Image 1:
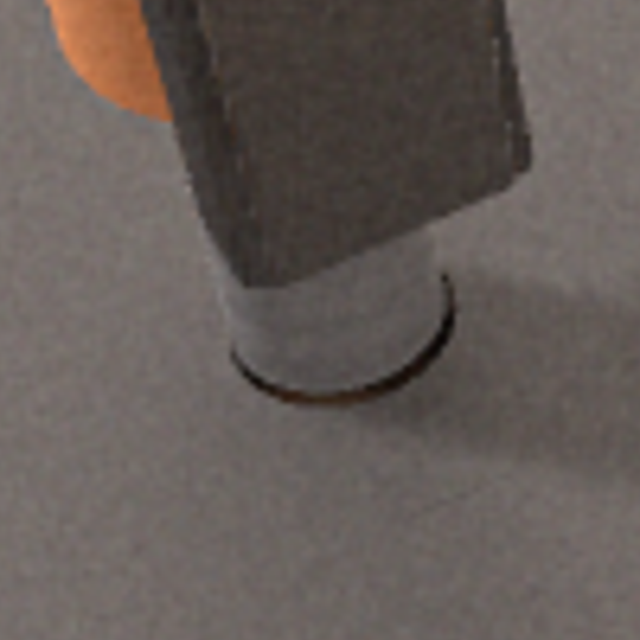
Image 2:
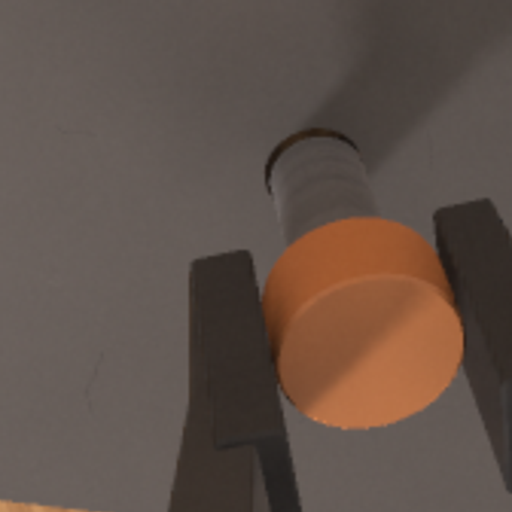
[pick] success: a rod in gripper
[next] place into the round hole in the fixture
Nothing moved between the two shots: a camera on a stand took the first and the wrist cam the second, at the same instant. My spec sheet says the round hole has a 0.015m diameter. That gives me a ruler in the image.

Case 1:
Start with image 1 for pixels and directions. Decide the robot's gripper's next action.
It's lined up and straight, so push it straight in.
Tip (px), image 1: (338, 310)
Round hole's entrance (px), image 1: (343, 321)
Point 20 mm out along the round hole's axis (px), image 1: (293, 110)
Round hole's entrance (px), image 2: (313, 172)
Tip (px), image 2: (317, 178)
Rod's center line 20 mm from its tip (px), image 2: (341, 254)
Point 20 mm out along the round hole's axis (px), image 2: (336, 247)
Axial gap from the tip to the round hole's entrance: 1 mm
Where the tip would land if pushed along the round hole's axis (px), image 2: (315, 173)
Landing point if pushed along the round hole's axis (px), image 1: (341, 325)
